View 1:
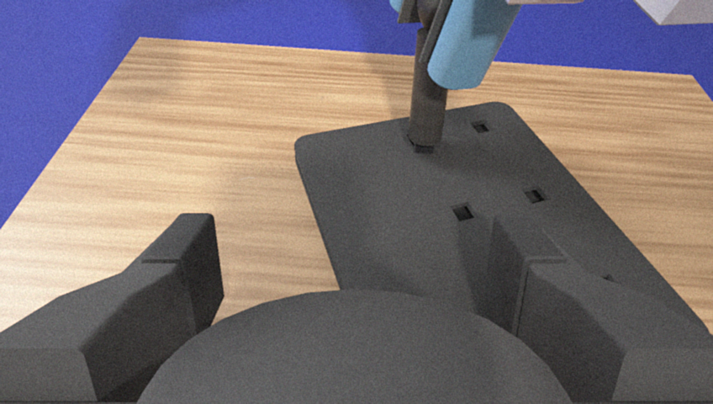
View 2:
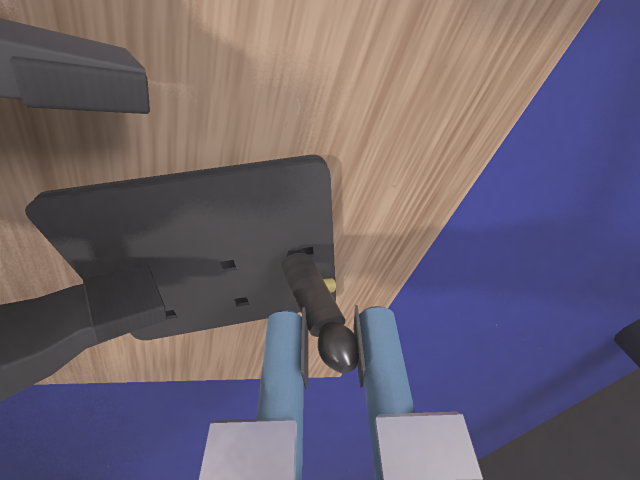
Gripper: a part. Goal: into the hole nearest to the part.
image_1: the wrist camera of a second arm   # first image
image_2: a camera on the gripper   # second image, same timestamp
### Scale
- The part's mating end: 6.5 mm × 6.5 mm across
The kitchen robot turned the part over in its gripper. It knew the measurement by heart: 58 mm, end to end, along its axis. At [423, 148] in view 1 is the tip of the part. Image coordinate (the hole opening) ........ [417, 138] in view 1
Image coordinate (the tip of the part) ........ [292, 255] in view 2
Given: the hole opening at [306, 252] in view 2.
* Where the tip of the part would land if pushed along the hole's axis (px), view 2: [292, 253]
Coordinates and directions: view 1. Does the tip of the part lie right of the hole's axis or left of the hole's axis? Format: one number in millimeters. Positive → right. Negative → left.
2.7
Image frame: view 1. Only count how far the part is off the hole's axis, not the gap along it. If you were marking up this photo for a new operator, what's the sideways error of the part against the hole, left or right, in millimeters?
Right, 2.7 mm
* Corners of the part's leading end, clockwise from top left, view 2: [287, 250], [300, 249], [297, 260], [284, 261]
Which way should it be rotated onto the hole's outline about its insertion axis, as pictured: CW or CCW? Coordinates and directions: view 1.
CCW
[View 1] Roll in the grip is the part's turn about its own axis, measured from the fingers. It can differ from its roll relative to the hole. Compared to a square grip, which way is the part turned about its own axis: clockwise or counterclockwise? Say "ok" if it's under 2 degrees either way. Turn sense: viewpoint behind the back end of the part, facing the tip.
Clockwise
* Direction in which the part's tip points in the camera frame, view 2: [-0.39, -0.62, 0.68]
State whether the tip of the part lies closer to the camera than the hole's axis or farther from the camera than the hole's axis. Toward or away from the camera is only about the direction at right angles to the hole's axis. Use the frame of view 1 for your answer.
Closer
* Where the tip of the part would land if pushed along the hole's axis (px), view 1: [422, 150]
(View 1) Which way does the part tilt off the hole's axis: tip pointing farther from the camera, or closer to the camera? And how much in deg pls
Closer, 12 degrees
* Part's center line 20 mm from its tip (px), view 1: [429, 96]
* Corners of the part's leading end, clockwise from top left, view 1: [413, 144], [431, 144], [433, 153], [415, 152]
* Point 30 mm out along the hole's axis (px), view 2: [317, 303]
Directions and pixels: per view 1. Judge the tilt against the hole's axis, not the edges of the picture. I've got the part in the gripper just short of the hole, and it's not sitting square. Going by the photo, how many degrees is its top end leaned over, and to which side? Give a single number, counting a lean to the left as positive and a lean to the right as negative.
5°
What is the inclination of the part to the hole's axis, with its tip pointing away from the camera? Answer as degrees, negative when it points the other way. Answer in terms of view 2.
-3
